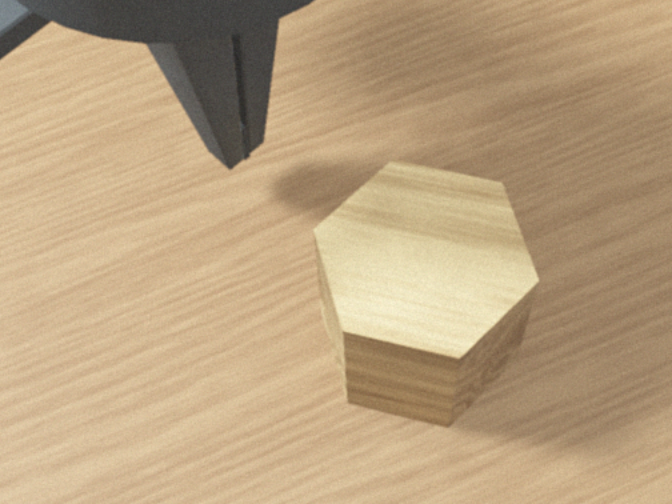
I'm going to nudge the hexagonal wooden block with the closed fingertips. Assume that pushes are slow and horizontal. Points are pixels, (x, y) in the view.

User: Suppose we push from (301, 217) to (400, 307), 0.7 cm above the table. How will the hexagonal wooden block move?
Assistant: It slides along with almost no turn.
